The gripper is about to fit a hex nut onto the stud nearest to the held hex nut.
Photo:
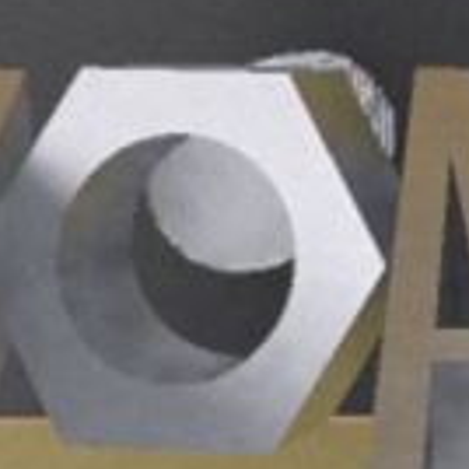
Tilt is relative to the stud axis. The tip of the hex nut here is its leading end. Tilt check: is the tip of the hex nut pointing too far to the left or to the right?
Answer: right
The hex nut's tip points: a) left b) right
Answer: b
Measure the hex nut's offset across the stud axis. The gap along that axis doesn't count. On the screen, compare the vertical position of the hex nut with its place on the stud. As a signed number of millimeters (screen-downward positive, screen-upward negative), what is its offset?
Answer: +4 mm
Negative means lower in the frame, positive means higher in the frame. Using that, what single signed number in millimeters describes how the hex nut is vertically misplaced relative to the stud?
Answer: -4 mm
